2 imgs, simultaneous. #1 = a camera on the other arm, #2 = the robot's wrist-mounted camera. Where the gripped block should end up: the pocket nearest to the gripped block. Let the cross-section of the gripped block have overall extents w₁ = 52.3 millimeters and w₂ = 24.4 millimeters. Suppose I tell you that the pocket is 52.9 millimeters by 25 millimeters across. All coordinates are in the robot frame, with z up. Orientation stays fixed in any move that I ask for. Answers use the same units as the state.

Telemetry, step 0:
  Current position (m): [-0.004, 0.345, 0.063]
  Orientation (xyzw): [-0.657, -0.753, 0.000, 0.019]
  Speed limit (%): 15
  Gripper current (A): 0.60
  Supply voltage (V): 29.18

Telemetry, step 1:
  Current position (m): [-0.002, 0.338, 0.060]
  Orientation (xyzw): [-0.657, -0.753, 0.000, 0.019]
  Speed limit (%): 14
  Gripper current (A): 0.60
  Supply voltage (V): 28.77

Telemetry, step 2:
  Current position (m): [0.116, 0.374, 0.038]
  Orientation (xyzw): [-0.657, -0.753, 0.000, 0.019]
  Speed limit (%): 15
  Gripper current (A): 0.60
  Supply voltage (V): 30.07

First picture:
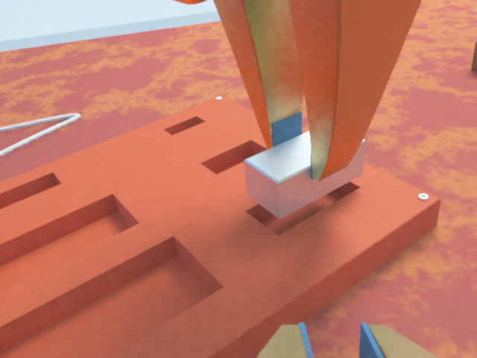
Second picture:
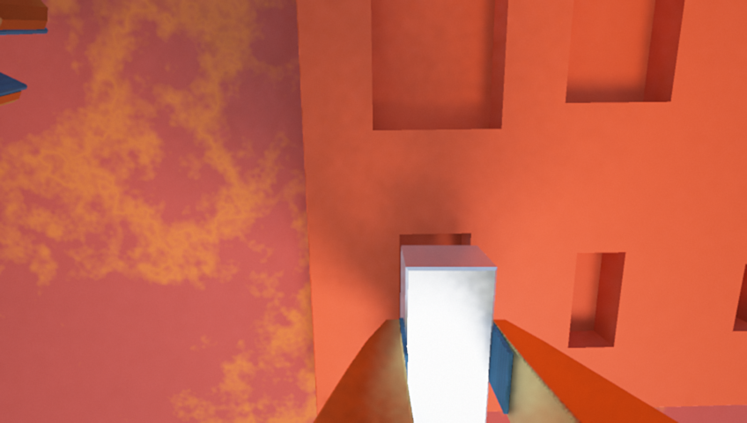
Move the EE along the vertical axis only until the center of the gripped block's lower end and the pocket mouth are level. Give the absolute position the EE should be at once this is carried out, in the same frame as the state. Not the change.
[0.116, 0.374, 0.030]

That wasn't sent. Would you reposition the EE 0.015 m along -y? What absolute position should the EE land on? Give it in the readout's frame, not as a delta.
[0.116, 0.359, 0.038]

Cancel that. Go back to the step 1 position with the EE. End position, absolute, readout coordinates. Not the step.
[-0.002, 0.338, 0.060]
